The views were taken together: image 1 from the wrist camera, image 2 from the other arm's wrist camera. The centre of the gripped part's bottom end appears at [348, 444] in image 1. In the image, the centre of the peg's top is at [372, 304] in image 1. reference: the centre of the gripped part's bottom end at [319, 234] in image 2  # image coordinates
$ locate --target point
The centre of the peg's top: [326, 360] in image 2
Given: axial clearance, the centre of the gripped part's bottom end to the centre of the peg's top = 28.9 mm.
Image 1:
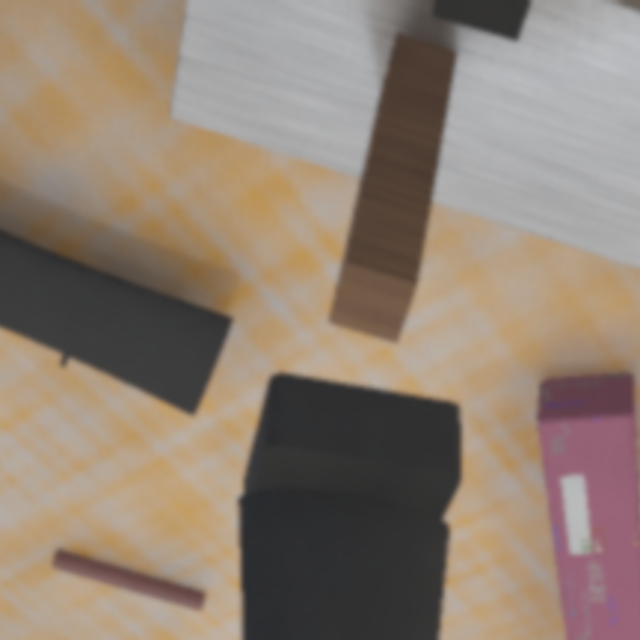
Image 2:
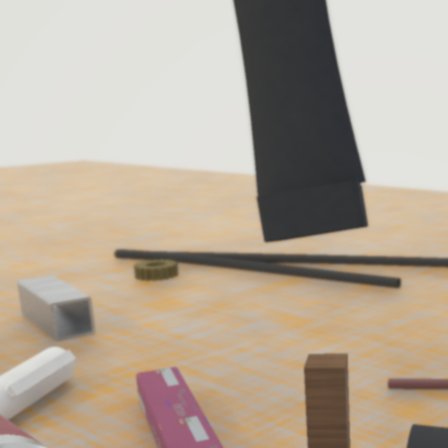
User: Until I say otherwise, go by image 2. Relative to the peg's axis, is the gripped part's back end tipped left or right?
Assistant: left

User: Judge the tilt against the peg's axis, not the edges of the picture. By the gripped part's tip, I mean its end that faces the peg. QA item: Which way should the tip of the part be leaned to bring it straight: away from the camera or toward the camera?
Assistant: The tip should be leaned 11° away from the camera.

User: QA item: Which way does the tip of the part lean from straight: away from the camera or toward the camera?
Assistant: The tip leans 11° toward the camera.

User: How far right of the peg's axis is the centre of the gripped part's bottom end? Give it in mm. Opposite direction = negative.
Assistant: -0.5

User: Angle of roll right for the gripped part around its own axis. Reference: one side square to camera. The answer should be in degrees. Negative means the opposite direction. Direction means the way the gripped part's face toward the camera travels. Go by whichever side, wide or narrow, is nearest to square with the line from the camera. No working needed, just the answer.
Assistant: -6

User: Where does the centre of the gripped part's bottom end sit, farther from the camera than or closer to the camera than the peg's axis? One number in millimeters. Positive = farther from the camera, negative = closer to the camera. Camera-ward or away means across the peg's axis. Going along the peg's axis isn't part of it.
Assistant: -3.7

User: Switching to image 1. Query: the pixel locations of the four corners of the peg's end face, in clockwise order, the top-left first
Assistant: [345, 261], [417, 284], [397, 344], [327, 322]

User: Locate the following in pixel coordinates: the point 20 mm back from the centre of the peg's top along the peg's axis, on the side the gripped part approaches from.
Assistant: [349, 414]

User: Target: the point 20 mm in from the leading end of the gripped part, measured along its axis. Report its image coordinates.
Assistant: [342, 607]

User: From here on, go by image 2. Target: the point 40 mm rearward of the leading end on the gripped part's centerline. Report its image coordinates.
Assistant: [285, 35]

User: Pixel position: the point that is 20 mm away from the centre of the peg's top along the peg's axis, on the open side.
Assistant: [323, 272]

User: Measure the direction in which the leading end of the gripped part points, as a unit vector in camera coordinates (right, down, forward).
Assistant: [0.16, 0.98, 0.11]

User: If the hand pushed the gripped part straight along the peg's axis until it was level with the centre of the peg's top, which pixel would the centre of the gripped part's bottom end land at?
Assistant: [324, 366]

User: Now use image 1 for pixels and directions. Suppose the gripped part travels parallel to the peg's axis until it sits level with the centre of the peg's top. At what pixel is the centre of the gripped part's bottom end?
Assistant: [380, 278]

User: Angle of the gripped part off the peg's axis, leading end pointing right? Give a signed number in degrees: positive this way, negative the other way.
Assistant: -8
